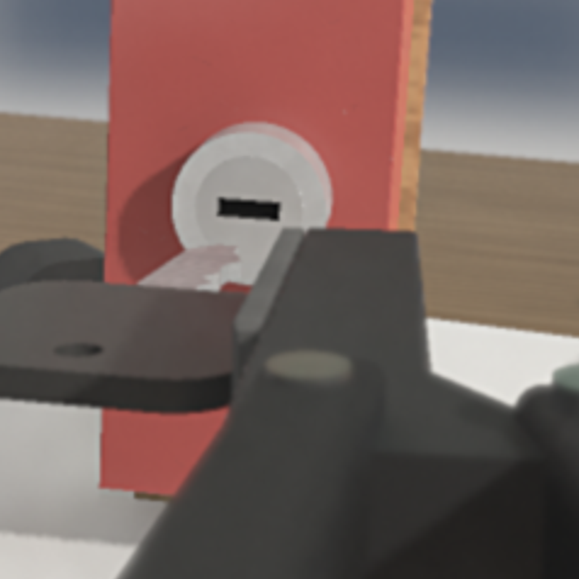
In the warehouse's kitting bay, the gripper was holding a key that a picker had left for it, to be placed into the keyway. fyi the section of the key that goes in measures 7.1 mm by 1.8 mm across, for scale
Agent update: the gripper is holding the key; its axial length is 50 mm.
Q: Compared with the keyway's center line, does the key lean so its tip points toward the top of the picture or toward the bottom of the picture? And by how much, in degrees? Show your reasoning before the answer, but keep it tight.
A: Tip at (227, 253)
30 mm back along its center line: (136, 322)
If it were straight, that would be at (175, 334)
The difference has a component of 10.1 px toward the top of the picture
At about 10.75 px/mm, that's 10.1 / 10.75 = 0.9 mm
Its tail end leans asin(0.9 / 30) = 2° that way, so its tip points toward the bottom of the picture
Final answer: 2 deg down
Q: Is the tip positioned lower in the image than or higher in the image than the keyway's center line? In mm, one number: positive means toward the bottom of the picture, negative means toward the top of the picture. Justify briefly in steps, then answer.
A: Tip at (227, 253), keyway at (248, 209)
Gap along the axis ≈ 20.3 mm
Pushed straight in, it lands at (253, 213)
Its miss has a component of 3.7 px toward the bottom of the picture
Scale that way ≈ 8.07 px/mm
Offset = 3.7 / 8.07 = 0.5 mm
Final answer: +0.5
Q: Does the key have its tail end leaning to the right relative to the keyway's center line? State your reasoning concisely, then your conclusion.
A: Tip at (227, 253)
30 mm back along its center line: (136, 322)
If it were straight, that would be at (175, 334)
The difference has a component of 39.3 px to the left
At about 11.04 px/mm, that's 39.3 / 11.04 = 3.6 mm
Its tail end leans asin(3.6 / 30) = 7° that way, so its tip points to the right
Final answer: no
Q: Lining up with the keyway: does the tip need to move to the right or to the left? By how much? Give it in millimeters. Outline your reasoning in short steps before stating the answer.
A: Tip at (227, 253), keyway at (248, 209)
Gap along the axis ≈ 20.3 mm
Pushed straight in, it lands at (253, 213)
Its miss has a component of 4.7 px to the right
Scale that way ≈ 8.19 px/mm
Offset = 4.7 / 8.19 = 0.6 mm
Final answer: 0.6 mm left
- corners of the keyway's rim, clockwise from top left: (217, 197), (280, 201), (279, 221), (216, 216)
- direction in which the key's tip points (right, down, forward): [0.24, -0.20, 0.95]
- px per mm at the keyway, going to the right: 8.2
